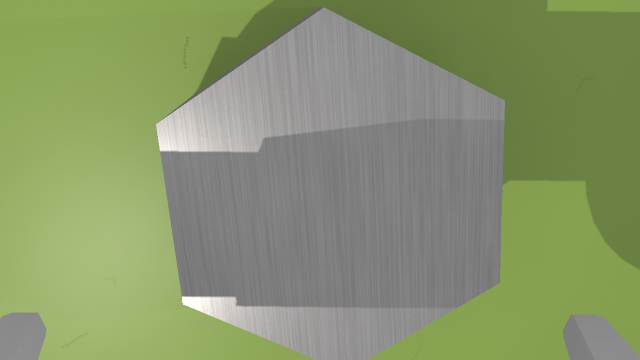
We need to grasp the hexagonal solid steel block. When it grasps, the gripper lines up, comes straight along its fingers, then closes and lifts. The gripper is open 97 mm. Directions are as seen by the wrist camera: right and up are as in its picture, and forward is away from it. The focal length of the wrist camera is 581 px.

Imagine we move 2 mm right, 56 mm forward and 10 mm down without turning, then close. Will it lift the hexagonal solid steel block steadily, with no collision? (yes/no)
no

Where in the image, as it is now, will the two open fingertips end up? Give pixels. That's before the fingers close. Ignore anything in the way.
[145, 308] and [490, 309]

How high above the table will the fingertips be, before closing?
7 mm

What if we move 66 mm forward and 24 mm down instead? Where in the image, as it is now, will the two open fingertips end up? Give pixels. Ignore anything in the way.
[148, 347] and [473, 348]
